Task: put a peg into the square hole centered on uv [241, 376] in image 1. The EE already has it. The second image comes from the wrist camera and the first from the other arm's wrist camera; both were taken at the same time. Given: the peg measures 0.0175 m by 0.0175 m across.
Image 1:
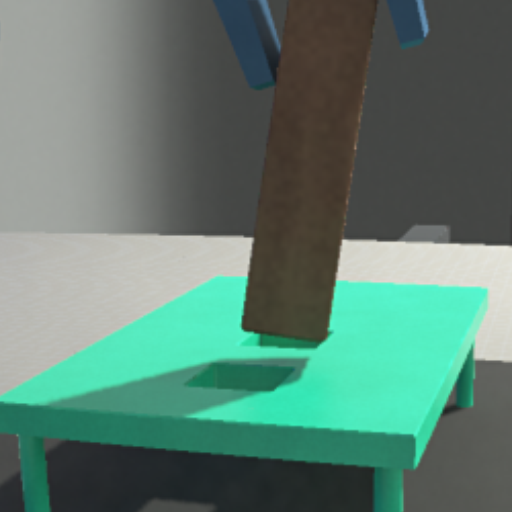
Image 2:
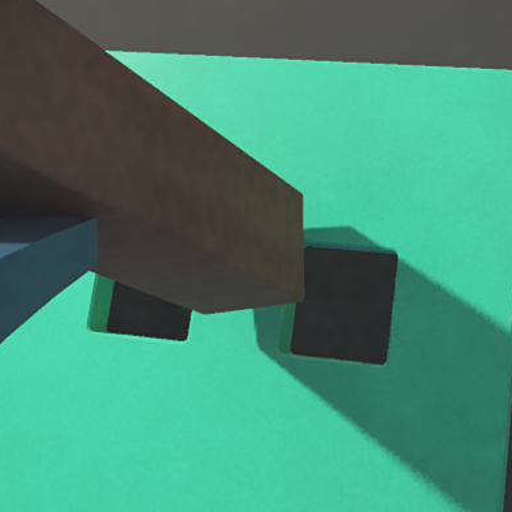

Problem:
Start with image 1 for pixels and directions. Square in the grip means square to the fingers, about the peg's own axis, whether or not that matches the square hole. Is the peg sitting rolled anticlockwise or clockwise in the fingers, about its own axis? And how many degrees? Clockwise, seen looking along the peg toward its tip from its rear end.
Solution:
Anticlockwise, 11 deg
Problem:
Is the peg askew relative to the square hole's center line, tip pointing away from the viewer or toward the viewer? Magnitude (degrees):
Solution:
Toward, 5 deg
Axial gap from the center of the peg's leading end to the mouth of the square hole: 6.4 mm
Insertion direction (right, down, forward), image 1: [0.00, 0.97, 0.25]
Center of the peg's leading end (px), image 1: (285, 332)
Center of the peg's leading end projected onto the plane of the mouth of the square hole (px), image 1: (285, 362)
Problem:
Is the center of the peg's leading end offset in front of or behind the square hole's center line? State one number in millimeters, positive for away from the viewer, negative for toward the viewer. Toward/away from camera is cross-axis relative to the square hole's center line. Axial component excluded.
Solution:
10.4
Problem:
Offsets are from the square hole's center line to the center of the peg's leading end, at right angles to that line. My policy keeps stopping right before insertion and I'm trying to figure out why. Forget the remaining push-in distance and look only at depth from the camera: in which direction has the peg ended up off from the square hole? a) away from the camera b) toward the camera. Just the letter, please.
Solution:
a
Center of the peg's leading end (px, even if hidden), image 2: (254, 254)
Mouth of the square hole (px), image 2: (337, 302)
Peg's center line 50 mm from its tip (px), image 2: (55, 147)
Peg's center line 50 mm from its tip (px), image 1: (320, 92)
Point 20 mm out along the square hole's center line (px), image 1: (238, 277)
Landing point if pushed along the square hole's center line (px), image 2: (268, 258)
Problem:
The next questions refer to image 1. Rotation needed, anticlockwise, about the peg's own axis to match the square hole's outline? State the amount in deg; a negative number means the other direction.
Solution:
-12
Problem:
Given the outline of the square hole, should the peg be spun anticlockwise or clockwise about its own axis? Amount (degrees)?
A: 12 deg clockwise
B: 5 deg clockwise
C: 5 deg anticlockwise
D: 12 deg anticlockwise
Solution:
A
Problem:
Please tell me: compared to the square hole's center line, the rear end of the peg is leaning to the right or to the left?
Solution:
Right
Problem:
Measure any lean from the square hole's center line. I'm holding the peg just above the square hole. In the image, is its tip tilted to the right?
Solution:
No
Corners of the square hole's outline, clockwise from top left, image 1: (183, 385), (213, 362), (295, 367), (271, 391)
